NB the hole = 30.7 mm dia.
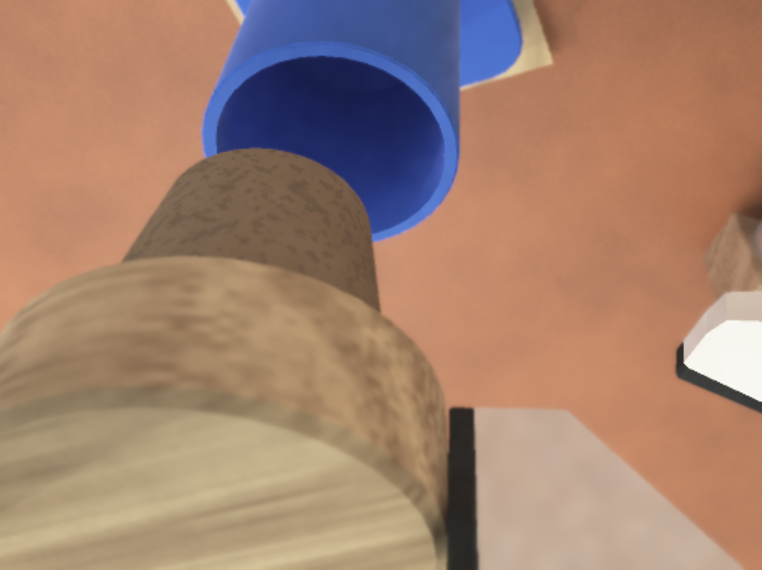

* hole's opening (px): (331, 153)
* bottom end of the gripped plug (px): (267, 230)
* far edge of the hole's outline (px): (311, 234)
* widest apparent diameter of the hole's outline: 230 px
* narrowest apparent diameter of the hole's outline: 178 px
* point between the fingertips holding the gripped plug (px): (224, 419)
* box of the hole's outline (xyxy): [216, 56, 445, 237]
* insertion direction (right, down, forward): [0.01, -0.59, 0.81]
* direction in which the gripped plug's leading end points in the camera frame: [-0.01, -0.58, 0.81]
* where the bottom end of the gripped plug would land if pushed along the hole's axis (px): (289, 147)
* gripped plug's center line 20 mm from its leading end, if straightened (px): (231, 367)
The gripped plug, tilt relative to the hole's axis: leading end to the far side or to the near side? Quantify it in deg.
0.8 deg to the far side
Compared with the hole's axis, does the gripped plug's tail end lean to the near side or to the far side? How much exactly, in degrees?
0.8 deg to the near side
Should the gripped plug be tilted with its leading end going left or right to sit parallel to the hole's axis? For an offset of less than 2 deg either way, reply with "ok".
ok
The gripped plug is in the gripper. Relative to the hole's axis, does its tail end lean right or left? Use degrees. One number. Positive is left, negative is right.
-1.1
